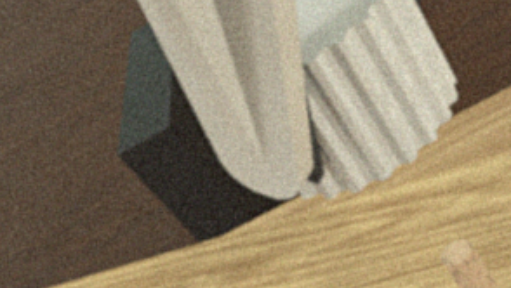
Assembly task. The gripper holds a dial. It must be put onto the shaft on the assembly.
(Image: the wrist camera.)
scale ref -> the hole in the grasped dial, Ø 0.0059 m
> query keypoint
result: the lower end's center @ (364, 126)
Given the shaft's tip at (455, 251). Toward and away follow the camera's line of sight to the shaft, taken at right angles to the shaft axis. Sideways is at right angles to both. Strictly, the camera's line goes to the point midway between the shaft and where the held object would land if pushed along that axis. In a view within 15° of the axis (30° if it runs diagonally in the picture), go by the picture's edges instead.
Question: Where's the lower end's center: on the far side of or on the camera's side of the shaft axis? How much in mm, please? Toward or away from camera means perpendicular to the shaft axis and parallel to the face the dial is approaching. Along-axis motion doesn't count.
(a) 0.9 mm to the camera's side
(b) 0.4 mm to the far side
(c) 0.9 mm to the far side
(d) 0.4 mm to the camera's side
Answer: c
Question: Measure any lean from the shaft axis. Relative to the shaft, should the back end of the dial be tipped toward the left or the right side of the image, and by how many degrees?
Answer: Toward the left side, 2 degrees
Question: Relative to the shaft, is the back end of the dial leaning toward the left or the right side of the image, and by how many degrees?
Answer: Toward the right side, 2 degrees
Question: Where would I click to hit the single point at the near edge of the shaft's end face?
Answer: (461, 260)
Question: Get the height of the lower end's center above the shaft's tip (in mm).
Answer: 27.6
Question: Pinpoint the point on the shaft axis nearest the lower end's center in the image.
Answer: (370, 126)
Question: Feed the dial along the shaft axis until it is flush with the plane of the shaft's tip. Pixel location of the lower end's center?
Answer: (449, 250)
